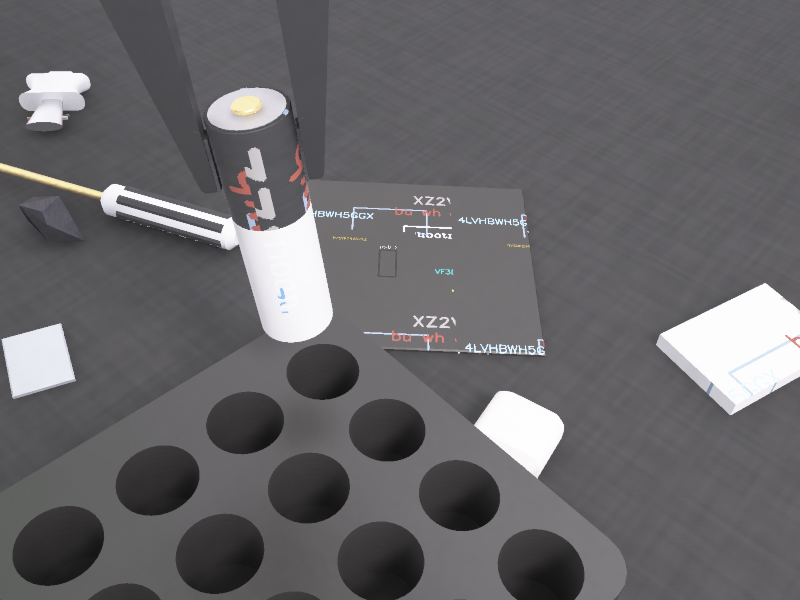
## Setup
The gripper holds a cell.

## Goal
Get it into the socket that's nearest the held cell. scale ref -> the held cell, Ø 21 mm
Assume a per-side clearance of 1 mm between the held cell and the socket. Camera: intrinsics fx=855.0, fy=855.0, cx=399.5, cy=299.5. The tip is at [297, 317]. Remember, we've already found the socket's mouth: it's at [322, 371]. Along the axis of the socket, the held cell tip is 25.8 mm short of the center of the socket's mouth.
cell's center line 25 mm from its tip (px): [281, 252]
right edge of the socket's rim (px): [359, 369]
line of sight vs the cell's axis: 47°
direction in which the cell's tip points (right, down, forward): [0.09, 0.72, 0.69]
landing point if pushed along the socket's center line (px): [300, 373]
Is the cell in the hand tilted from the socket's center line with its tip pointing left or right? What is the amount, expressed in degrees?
8° right
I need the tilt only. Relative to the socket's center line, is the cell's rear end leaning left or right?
left
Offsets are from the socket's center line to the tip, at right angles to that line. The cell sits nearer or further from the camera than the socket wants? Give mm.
Nearer, 1 mm.
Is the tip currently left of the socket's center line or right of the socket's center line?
left
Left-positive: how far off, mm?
7 mm
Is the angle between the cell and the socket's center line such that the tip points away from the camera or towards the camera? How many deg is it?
3° towards
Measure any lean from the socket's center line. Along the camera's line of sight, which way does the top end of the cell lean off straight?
Away from the camera
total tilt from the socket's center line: 8°
